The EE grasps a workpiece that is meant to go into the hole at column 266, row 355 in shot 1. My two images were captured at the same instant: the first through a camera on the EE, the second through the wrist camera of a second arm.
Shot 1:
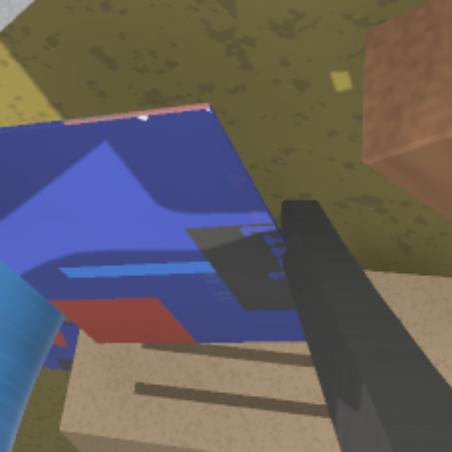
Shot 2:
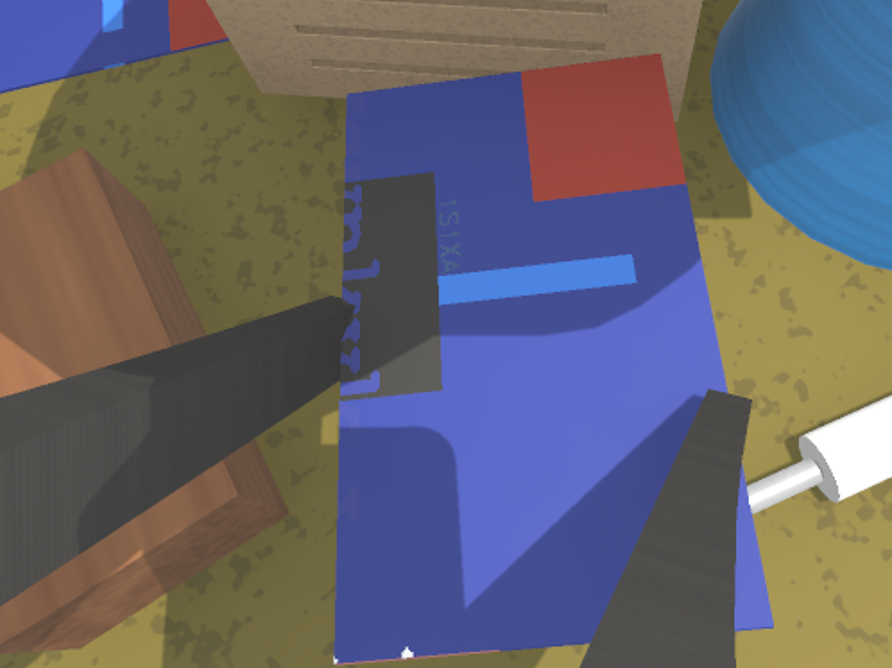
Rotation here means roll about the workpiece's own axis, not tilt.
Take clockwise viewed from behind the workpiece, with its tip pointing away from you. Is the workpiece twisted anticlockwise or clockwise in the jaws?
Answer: Clockwise
